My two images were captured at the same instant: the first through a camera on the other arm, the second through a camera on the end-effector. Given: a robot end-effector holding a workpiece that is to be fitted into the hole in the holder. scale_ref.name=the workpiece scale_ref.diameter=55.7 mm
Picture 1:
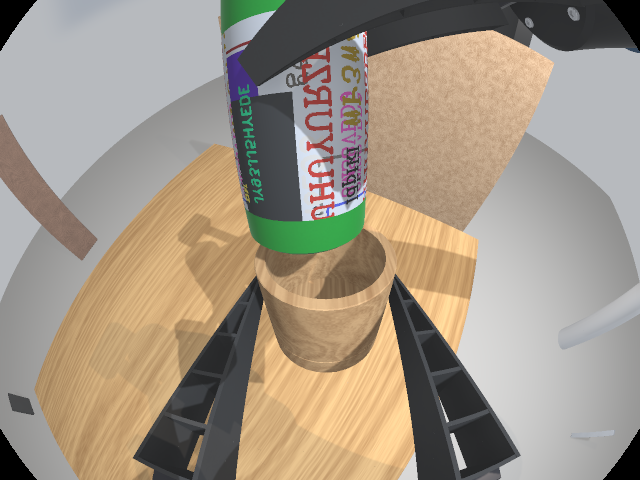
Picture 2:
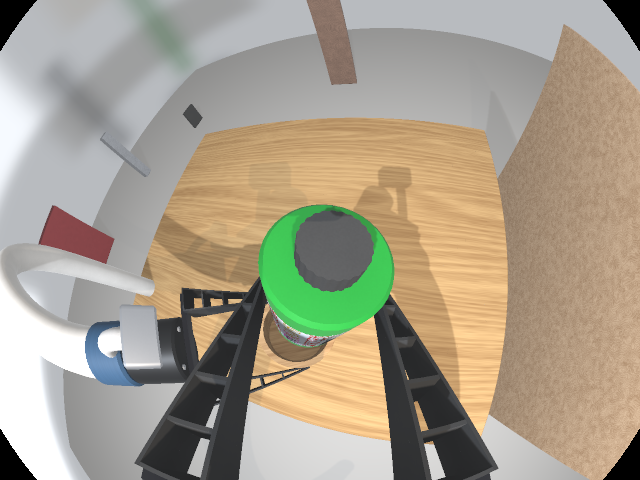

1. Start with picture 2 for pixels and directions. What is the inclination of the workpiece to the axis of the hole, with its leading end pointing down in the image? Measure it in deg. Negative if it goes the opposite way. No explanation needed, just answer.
+2
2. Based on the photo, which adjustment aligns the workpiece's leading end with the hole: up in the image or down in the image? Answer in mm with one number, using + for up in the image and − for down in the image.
-11.7
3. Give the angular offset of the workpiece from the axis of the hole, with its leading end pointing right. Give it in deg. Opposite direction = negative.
-2
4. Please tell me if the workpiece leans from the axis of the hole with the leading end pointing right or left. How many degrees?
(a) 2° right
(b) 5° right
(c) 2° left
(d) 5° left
c
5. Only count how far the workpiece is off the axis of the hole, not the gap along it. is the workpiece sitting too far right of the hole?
yes
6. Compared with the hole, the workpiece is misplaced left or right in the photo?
Right
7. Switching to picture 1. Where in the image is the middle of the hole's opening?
(325, 251)
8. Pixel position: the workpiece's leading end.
(306, 222)
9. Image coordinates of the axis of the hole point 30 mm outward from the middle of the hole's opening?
(324, 193)
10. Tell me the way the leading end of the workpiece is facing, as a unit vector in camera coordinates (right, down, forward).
[0.04, 0.83, 0.56]
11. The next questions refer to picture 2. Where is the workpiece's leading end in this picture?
(308, 314)
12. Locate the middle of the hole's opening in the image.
(296, 329)
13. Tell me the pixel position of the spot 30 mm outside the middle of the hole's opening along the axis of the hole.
(296, 324)
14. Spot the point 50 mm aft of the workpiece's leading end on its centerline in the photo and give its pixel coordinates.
(314, 298)
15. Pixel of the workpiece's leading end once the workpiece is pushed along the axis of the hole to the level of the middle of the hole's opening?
(307, 315)
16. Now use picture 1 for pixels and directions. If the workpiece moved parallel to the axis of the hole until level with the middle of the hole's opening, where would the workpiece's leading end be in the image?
(307, 237)
